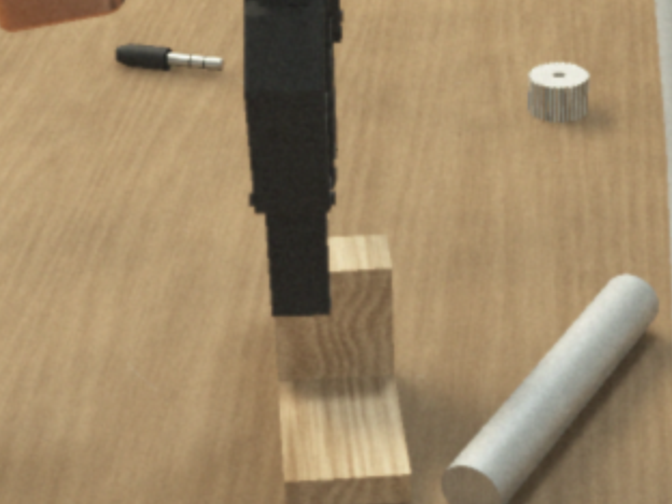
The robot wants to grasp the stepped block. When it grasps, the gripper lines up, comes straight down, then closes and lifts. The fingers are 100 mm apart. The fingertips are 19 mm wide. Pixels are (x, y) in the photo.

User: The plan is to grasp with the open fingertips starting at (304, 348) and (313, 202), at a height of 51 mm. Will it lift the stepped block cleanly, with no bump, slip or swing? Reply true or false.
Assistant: true
